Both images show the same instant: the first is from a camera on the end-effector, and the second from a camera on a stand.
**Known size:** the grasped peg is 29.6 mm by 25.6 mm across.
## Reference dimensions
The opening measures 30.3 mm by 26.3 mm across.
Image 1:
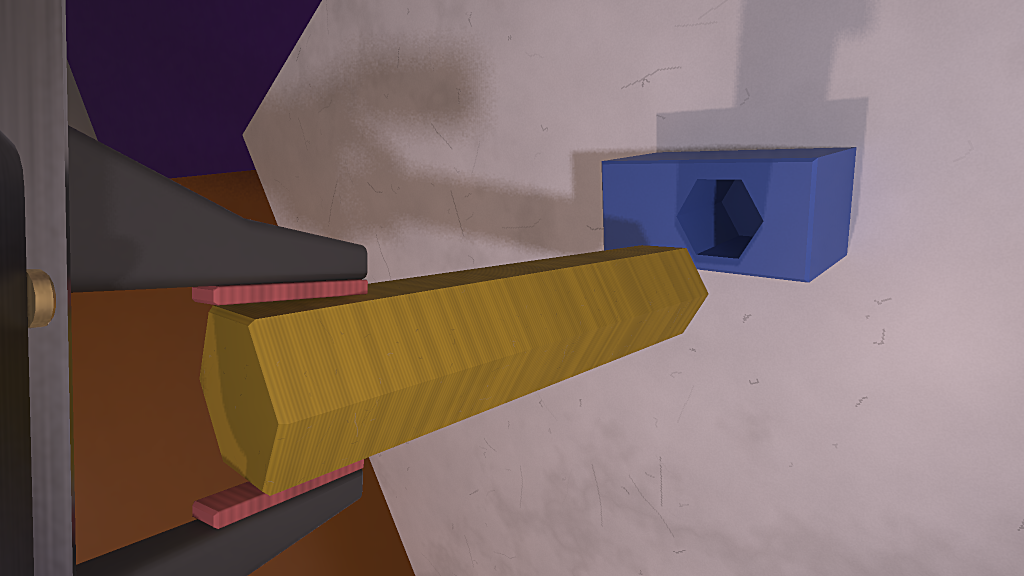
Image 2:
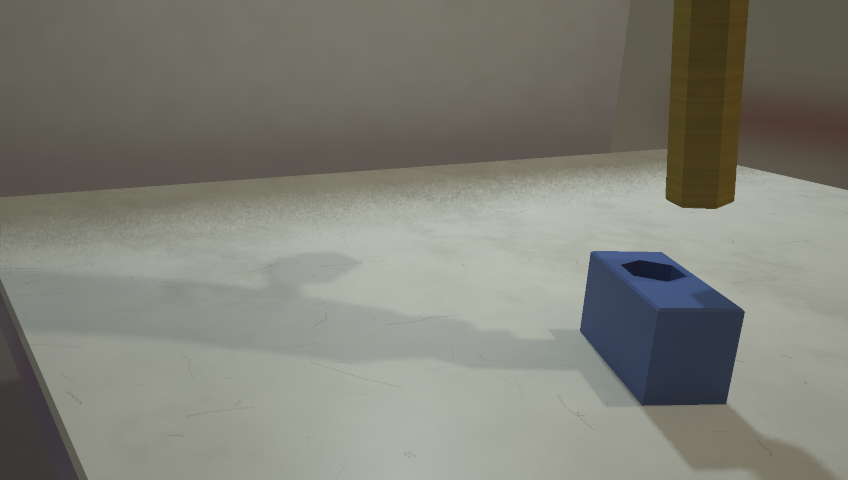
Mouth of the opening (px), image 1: (717, 218)
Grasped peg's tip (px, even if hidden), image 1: (663, 288)
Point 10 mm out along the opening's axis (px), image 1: (704, 223)
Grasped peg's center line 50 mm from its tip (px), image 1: (562, 314)
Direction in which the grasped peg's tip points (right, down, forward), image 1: [0.68, -0.13, 0.72]
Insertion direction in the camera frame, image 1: [0.68, -0.24, 0.69]
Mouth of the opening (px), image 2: (653, 270)
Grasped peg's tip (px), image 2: (699, 201)
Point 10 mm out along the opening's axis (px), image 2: (656, 250)
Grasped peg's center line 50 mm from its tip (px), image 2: (705, 90)
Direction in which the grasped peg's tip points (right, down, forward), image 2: [0.05, 0.95, 0.30]
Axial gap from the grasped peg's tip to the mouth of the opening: 34.1 mm
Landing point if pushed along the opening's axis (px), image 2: (686, 271)
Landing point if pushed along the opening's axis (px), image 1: (712, 264)

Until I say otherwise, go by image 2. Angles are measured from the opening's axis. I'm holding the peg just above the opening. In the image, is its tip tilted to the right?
Yes

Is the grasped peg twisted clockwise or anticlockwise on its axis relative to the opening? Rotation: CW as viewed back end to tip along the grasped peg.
Anticlockwise

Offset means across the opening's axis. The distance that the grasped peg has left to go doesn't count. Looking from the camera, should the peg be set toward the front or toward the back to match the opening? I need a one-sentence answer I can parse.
It should be set toward the front.

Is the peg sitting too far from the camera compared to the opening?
Yes

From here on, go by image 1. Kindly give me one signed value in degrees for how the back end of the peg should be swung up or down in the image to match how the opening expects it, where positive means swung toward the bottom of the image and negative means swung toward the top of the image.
+6°

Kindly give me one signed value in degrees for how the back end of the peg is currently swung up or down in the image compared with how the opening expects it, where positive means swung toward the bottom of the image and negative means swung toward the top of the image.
-6°

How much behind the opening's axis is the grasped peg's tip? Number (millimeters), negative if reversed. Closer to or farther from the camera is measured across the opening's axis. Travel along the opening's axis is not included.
8.6

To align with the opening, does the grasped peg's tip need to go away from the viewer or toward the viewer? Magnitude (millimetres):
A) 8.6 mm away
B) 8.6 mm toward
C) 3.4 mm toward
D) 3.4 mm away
B
